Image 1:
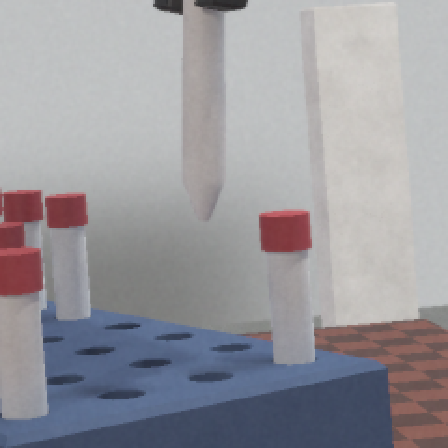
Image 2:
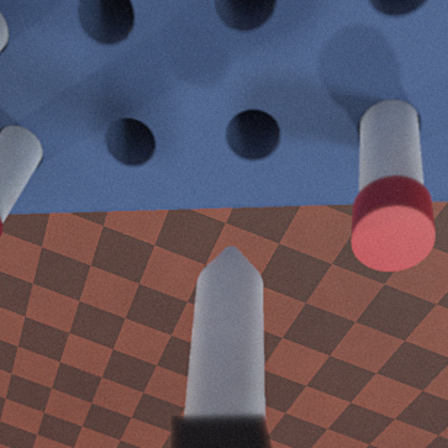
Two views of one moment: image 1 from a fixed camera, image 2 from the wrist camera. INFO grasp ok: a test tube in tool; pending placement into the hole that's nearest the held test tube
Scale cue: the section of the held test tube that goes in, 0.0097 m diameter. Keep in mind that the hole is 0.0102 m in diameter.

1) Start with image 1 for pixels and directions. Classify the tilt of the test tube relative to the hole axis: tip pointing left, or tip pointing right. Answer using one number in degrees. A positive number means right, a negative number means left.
-4

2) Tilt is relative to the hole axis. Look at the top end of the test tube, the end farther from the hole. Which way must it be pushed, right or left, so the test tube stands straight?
Left

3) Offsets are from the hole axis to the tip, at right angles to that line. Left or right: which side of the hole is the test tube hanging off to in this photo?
right

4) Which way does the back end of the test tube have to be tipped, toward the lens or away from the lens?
Toward the lens

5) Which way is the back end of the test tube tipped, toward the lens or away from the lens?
Away from the lens

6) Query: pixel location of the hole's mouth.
x=210, y=376

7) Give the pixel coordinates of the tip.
x=203, y=220

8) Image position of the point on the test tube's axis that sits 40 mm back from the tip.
x=203, y=42

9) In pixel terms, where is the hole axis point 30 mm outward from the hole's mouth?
x=200, y=242

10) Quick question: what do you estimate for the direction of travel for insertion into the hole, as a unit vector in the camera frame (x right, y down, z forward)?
[0.07, 1.00, -0.01]

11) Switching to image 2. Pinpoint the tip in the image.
x=230, y=252

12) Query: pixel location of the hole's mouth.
x=252, y=135

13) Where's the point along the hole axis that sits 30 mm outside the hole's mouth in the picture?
x=232, y=228

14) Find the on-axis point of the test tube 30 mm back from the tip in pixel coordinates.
x=225, y=387

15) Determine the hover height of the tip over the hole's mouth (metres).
0.0349 m

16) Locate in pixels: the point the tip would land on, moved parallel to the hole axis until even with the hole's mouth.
x=254, y=141

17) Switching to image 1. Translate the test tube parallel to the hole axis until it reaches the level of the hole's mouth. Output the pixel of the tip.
x=214, y=376

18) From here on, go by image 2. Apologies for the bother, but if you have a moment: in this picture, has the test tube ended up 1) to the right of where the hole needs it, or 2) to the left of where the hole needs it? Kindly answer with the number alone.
1
